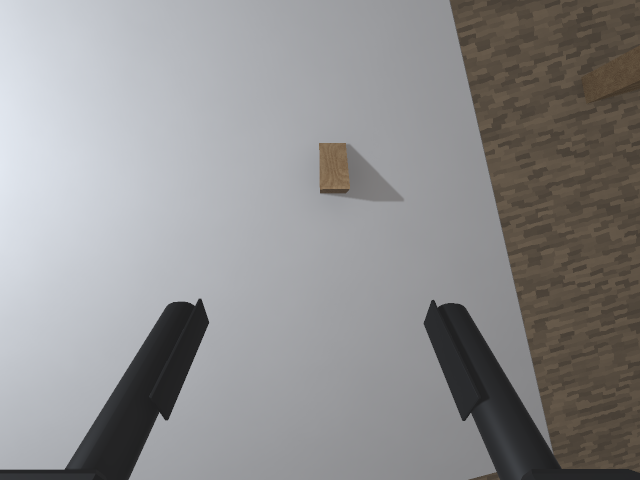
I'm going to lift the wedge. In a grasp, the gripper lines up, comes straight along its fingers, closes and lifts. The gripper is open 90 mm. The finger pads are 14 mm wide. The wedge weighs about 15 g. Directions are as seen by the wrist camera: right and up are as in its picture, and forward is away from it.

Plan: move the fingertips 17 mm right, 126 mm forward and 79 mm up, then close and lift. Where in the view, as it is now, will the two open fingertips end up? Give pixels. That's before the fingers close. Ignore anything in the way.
[286, 182] and [388, 183]

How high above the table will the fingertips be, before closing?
31 mm

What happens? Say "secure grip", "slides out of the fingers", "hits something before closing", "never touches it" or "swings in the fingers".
secure grip

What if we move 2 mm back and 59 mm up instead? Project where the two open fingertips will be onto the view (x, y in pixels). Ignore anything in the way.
[203, 163] and [429, 165]

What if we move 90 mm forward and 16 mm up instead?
[257, 257] and [378, 258]

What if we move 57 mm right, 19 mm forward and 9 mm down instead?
[343, 319] and [531, 320]

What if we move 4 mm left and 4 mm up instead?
[195, 300] and [417, 301]
